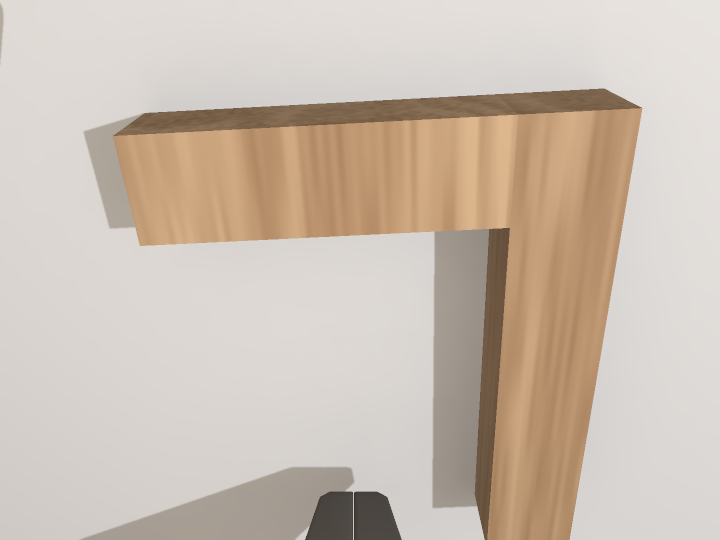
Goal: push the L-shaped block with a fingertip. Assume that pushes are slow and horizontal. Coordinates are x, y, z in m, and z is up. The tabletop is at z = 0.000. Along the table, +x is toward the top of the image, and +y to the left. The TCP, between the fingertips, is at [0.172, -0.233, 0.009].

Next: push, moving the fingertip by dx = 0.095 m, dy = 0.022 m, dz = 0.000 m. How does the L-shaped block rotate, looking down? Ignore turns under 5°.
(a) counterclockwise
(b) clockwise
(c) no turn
b

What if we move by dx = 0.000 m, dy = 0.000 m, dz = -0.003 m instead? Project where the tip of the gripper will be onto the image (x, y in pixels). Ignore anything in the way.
[353, 484]
